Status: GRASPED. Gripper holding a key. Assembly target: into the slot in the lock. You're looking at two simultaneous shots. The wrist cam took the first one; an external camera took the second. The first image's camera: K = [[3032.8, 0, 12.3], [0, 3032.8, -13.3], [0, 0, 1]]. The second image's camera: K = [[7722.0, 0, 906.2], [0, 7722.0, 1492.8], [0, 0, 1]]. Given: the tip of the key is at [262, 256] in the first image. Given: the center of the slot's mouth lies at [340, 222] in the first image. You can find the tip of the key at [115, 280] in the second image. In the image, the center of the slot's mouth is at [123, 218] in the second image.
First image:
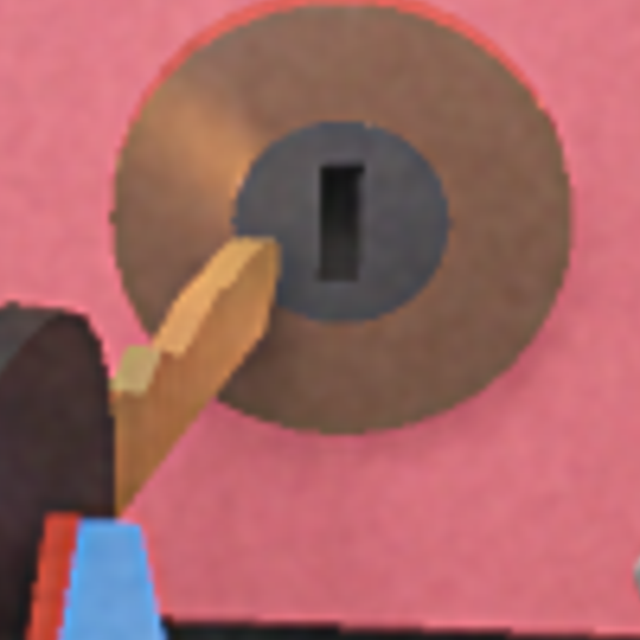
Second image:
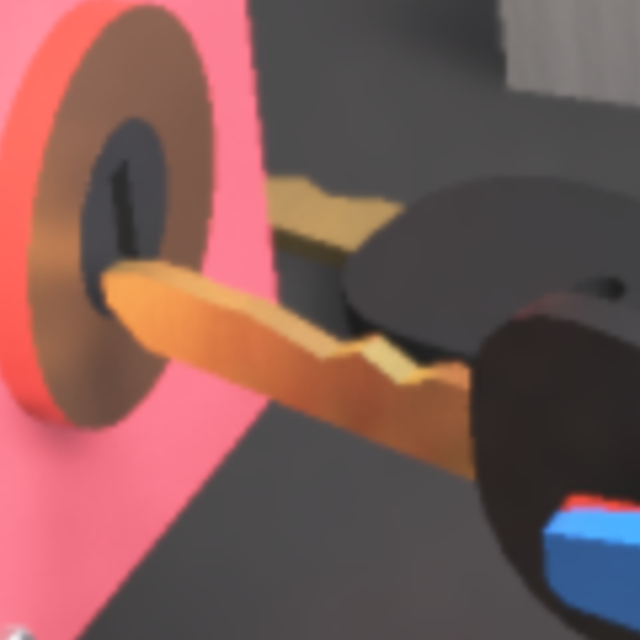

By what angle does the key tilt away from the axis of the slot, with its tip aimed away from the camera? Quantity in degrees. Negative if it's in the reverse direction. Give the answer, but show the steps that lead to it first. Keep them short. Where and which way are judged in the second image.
If it were straight, the key would be seen about 65° from end-on
It's seen about 52° from end-on
Its back end leans 65 - 52 = 13° towards the camera, so its tip points away from the camera
So: 13
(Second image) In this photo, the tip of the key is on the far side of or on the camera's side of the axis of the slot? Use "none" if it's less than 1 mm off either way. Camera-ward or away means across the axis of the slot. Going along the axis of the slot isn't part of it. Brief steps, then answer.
The second image: tip at [115, 280], slot at [123, 218]
The first image: tip at [262, 256], slot at [340, 222]
Let g be the gap along the axis, d the offset away from the second image's camera, and s the offset downward in the second image
s ≈ 4.1 mm
In the second image it looks 0.1 mm out along the axis: 0.91 g + 0.42 d = 0.1
In the first image it looks -4.8 mm across the axis (right is positive): 0.77 d - 0.64 s = -4.8
Solving: g = 1.4 mm, d = -2.8 mm
So: Camera's side
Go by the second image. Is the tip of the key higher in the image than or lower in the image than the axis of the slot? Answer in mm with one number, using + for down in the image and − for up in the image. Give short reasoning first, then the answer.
Tip at [115, 280], slot at [123, 218]
Gap along the axis ≈ 1.4 mm
Pushed straight in, it lands at [95, 277]
Its miss has a component of 63.3 px down in the image
Scale that way ≈ 15.58 px/mm
Offset = 63.3 / 15.58 = 4.1 mm
So: 4.1
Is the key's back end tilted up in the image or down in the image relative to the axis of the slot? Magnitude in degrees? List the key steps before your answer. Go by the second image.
Tip at [115, 280]
30 mm back along its center line: [470, 422]
If it were straight, that would be at [541, 355]
The difference has a component of 77.5 px down in the image
At about 15.98 px/mm, that's 77.5 / 15.98 = 4.8 mm
Its back end leans asin(4.8 / 30) = 9° that way, so its tip points up in the image
So: Down, 9°
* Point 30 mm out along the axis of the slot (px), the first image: [355, 433]
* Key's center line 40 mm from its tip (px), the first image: [26, 543]
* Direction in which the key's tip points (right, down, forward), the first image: [0.36, -0.27, 0.89]
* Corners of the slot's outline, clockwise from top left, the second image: [125, 157], [137, 259], [121, 278], [109, 176]
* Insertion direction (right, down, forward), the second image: [-0.93, -0.20, 0.30]
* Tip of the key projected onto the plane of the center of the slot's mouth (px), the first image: [262, 247]
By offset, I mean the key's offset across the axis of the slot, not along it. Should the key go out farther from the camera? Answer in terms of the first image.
No
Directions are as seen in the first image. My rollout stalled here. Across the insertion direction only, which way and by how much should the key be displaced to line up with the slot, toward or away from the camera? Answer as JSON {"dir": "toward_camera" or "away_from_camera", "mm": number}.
{"dir": "toward_camera", "mm": 1.5}
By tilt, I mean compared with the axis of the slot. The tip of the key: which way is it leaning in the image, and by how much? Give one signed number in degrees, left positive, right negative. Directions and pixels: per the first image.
-16°
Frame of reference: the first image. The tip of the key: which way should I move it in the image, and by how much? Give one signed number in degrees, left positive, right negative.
16°
